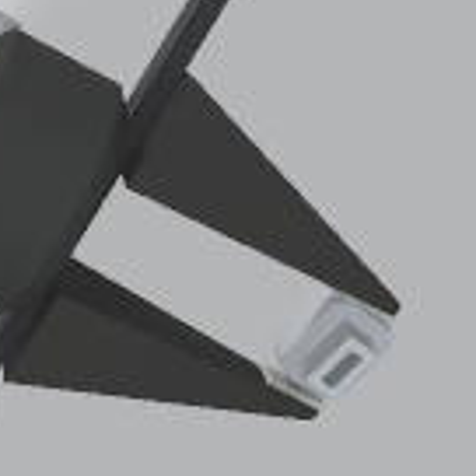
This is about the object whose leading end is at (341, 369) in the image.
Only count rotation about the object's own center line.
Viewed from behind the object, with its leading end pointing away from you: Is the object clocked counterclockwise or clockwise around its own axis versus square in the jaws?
Counterclockwise
